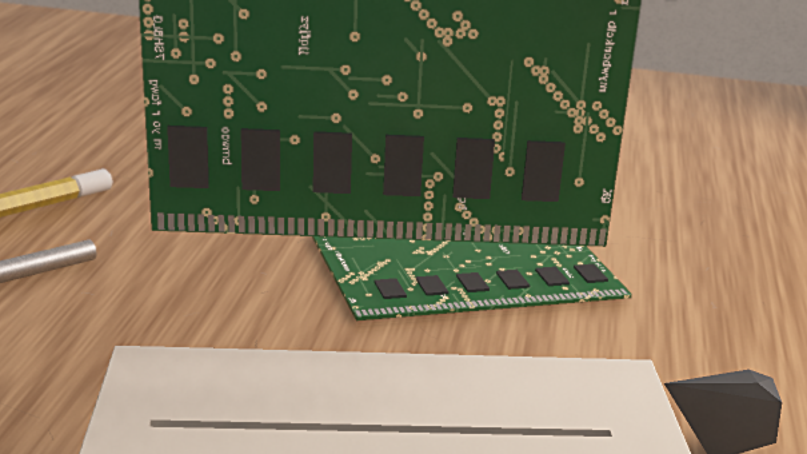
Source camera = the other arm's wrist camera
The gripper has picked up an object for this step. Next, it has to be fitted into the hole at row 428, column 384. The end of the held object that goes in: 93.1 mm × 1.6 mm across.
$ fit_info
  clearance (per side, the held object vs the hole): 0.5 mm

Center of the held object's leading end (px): (382, 237)
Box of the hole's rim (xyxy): [155, 419, 605, 436]
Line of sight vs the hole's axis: 58°
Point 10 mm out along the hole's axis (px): (386, 386)
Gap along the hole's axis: 32.6 mm
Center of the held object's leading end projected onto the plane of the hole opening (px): (376, 375)
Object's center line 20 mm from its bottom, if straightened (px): (386, 144)
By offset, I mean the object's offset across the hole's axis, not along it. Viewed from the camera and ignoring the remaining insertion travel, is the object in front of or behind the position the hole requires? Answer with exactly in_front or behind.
behind
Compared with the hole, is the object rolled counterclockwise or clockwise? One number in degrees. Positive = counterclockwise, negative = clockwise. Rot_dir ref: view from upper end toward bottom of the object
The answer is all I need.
0
